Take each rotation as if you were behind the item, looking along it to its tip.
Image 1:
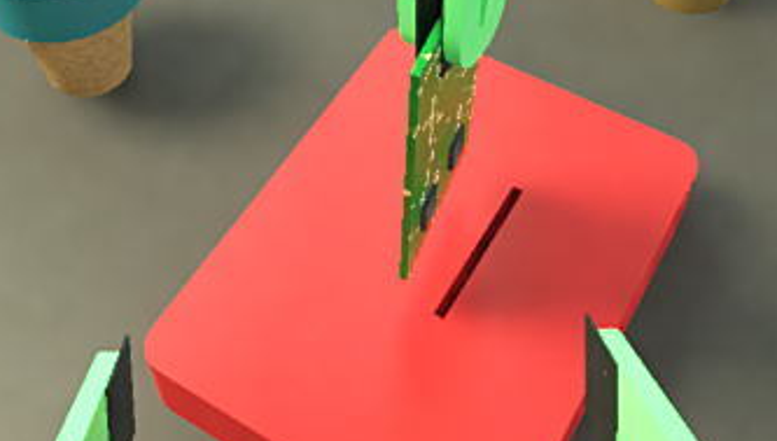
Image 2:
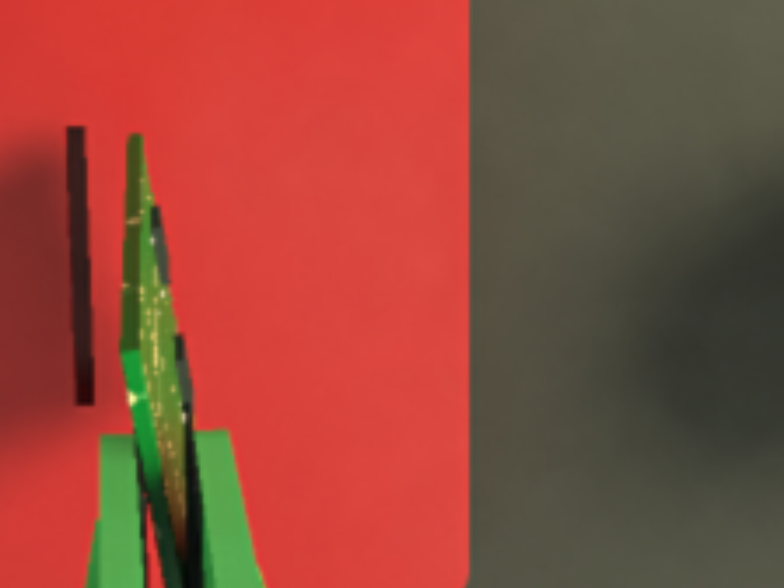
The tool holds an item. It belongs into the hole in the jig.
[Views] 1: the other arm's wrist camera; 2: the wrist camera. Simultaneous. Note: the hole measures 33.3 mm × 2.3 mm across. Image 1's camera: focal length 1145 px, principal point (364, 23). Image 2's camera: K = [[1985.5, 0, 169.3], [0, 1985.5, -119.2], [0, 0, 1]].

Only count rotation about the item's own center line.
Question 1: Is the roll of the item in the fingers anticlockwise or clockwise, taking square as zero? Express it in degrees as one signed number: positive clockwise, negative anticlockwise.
-8
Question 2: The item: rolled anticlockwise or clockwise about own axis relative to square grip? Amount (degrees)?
8° anticlockwise
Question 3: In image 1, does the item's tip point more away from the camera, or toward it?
away
